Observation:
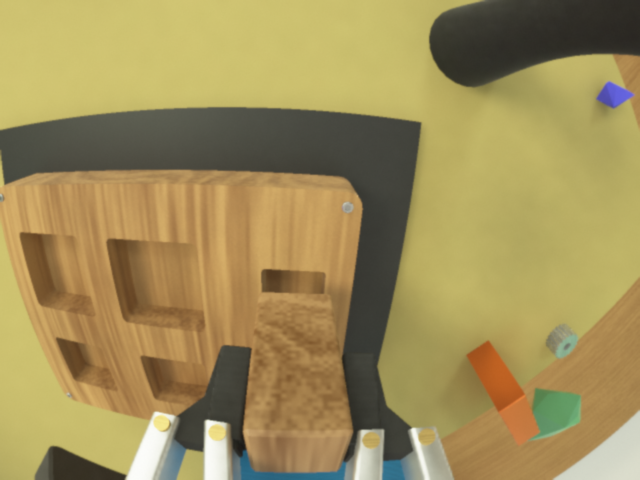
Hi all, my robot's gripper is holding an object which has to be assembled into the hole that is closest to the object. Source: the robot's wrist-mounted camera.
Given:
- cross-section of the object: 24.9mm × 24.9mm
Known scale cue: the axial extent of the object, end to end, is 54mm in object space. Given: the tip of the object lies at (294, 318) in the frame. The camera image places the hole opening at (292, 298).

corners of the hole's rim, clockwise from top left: (261, 268), (326, 272), (321, 324), (261, 321)
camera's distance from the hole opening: 13.3 cm
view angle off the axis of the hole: 32.3°
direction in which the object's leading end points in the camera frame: [-0.07, -0.47, 0.88]
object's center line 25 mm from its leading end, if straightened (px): (292, 366)

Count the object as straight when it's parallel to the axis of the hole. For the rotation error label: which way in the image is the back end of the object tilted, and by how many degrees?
Right, 2.1°

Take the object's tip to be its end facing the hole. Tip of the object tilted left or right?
Left
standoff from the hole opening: 15 mm

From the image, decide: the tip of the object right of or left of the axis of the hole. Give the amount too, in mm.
1 mm right

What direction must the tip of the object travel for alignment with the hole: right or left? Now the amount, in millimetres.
1 mm left

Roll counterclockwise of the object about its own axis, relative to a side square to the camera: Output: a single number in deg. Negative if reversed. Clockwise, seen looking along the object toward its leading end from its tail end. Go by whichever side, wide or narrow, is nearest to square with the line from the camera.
-2.3

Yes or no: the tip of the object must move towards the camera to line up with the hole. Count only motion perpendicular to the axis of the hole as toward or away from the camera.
no
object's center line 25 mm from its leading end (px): (294, 371)
